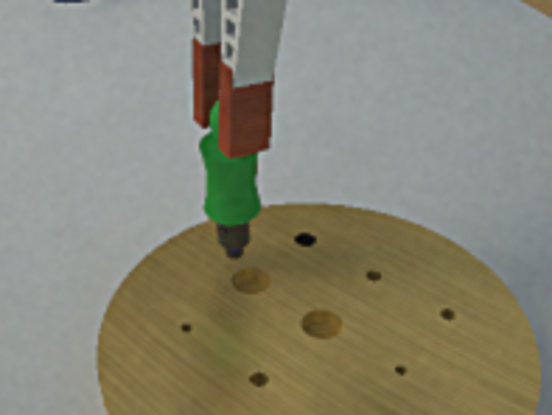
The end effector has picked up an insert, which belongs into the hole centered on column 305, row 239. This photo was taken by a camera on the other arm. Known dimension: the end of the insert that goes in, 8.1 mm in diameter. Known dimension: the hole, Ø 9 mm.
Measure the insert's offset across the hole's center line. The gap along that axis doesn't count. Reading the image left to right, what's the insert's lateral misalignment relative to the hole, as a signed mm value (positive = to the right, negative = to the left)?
-29 mm

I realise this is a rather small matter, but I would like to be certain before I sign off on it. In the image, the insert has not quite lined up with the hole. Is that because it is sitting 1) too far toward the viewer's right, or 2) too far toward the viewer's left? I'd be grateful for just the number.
2

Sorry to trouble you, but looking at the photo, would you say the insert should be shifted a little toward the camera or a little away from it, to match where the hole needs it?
away

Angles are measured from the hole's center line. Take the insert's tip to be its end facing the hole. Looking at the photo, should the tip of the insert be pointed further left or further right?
It should be pointed further left.
